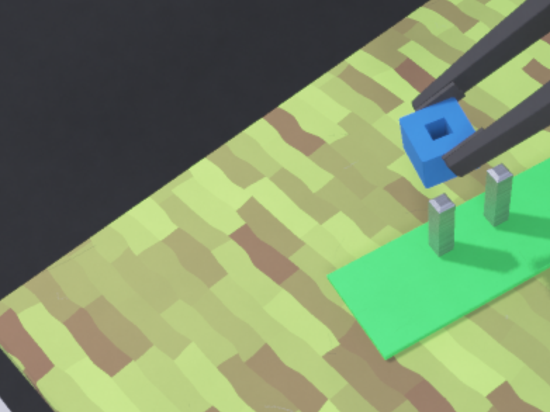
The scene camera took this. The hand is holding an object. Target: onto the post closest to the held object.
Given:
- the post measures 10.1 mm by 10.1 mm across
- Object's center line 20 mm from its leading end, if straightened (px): (442, 129)
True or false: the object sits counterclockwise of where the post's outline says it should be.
False.
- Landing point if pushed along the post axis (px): (440, 198)
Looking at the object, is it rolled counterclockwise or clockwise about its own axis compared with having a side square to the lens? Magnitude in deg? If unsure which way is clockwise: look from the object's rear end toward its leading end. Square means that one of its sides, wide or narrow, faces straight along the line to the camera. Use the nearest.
Counterclockwise, 19.3 deg
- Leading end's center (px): (441, 156)
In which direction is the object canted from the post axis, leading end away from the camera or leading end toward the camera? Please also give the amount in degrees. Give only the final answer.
Away, 3.2 deg
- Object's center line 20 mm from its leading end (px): (438, 131)
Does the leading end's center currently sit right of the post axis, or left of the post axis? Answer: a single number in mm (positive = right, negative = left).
-0.7
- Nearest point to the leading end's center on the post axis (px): (443, 158)
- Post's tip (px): (442, 200)
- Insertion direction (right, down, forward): [0.05, 0.58, 0.81]
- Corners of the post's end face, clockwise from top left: (433, 199), (443, 194), (450, 201), (440, 207)
